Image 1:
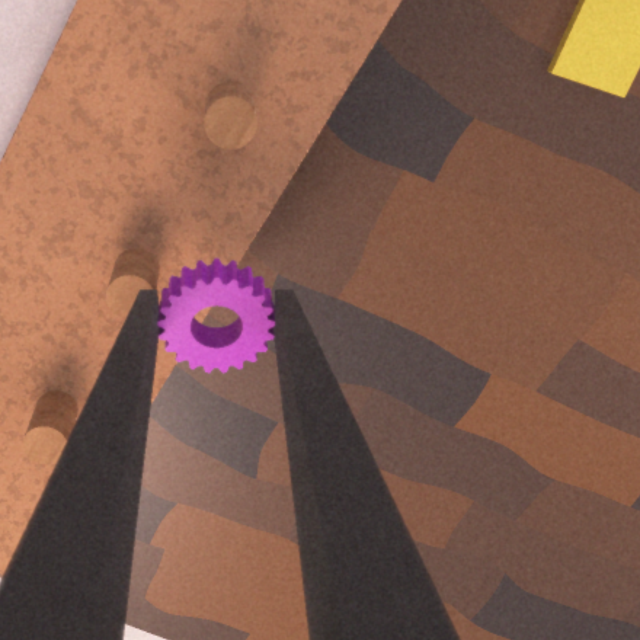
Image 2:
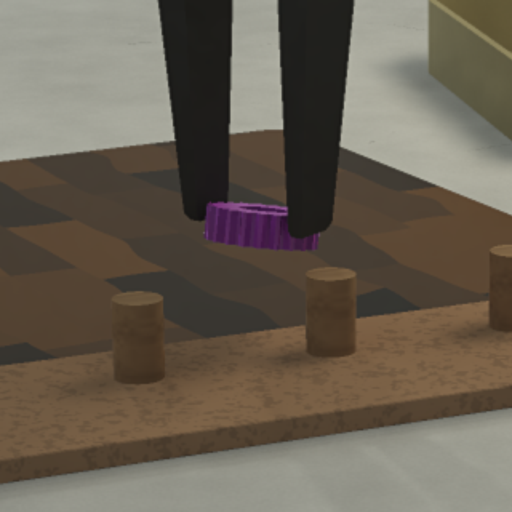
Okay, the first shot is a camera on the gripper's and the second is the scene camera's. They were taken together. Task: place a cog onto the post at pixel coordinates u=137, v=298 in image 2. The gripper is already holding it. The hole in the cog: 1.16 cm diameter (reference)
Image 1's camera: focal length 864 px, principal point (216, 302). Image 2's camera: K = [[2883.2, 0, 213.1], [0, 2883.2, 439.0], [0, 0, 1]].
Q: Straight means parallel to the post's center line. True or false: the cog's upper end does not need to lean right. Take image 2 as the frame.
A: true
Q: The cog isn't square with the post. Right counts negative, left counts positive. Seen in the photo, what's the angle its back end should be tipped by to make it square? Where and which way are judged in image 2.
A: 6°
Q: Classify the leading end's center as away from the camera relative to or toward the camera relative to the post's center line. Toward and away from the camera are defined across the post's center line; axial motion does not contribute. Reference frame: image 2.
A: Away
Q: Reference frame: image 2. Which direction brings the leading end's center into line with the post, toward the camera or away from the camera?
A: Toward
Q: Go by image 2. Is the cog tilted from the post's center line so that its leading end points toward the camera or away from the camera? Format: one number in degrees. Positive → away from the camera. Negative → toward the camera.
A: -9
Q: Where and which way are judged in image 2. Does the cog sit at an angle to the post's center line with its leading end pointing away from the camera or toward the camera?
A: Toward
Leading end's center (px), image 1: (216, 307)
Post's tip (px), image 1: (230, 123)
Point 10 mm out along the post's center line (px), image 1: (231, 134)
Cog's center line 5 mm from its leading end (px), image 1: (216, 319)
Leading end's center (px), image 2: (260, 243)
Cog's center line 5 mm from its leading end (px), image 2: (262, 221)
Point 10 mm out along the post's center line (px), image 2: (136, 254)
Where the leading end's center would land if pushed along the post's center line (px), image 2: (260, 260)
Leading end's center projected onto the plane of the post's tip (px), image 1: (216, 299)
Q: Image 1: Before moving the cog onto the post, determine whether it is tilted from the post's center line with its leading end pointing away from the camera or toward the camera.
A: Toward
